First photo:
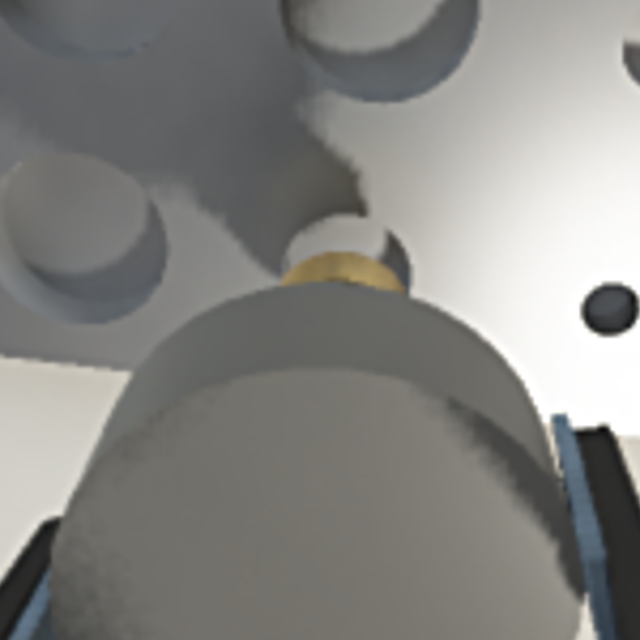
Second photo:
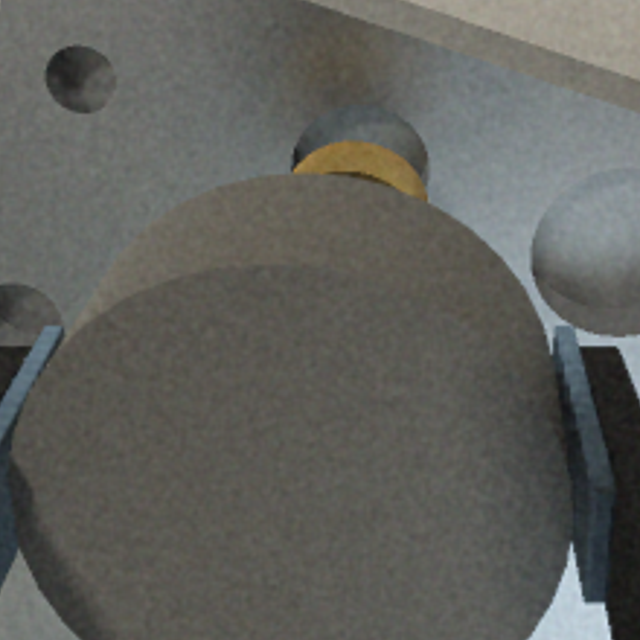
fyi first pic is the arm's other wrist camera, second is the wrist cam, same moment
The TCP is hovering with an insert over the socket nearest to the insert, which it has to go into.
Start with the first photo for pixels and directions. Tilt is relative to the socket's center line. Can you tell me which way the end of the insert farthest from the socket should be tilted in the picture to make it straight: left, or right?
Left

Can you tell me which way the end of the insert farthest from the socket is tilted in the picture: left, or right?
Right
